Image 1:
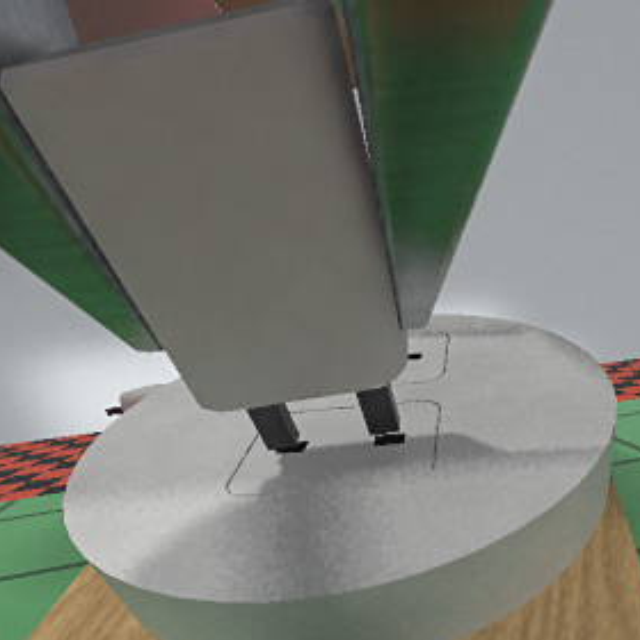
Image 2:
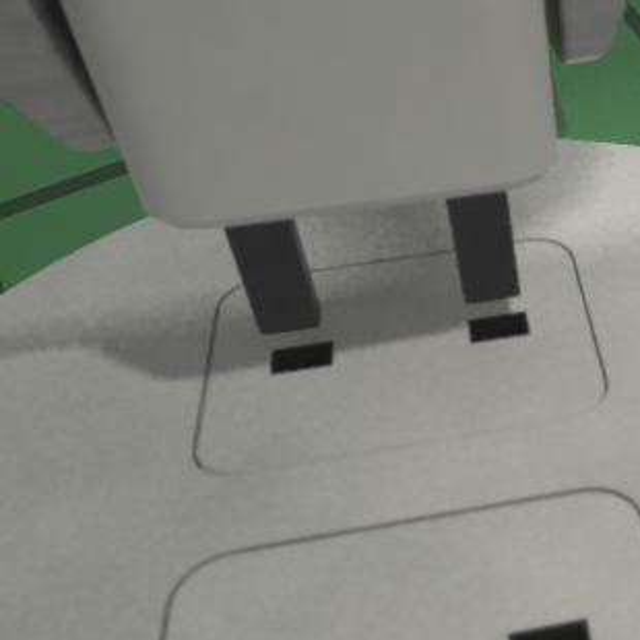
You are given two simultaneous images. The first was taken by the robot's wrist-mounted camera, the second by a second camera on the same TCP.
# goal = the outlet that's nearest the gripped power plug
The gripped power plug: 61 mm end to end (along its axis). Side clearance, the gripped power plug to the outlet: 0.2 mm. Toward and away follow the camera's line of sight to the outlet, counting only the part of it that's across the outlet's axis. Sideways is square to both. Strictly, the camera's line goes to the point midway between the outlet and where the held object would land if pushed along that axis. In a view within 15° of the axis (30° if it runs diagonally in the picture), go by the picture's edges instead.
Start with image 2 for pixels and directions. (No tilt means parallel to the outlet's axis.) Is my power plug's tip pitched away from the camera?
No.
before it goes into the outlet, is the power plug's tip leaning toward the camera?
yes
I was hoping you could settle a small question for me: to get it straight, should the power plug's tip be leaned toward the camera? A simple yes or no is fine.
No
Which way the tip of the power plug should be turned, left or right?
It should be turned to the right.
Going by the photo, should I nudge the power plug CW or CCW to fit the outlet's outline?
Nudge it 3° CW.
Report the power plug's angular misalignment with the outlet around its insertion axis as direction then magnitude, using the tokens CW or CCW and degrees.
CCW 3
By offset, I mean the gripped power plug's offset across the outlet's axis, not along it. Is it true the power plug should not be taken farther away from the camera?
Yes
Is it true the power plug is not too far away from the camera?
No
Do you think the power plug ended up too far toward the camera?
No
